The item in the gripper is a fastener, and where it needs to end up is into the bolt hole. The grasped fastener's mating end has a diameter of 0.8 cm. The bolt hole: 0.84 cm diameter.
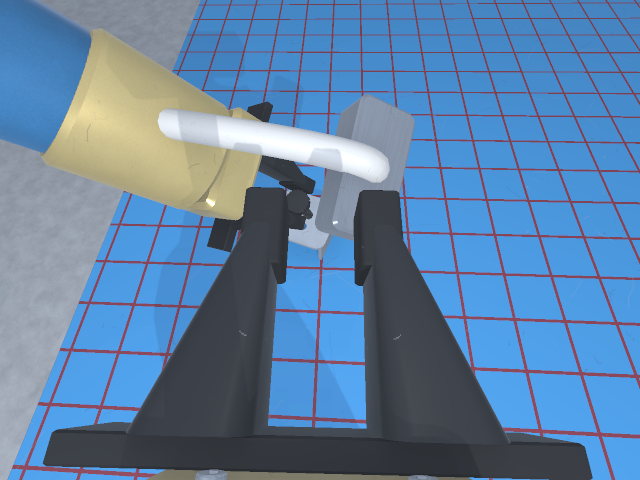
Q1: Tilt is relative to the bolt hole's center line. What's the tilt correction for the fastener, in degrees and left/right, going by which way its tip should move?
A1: 11° left
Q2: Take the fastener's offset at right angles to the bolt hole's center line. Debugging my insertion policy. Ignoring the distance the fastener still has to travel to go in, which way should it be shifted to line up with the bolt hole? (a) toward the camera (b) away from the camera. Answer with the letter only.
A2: b
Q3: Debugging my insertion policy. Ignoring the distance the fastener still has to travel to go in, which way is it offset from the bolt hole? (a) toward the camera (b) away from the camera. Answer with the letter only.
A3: a
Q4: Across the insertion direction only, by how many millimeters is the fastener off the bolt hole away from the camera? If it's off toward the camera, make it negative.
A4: -3 mm
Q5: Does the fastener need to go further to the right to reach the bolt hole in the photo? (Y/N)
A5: N
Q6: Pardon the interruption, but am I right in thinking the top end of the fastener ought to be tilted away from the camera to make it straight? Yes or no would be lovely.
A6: Yes
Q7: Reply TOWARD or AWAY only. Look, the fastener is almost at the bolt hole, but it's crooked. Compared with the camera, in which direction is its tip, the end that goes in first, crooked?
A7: AWAY
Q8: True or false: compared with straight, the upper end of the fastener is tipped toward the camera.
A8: True
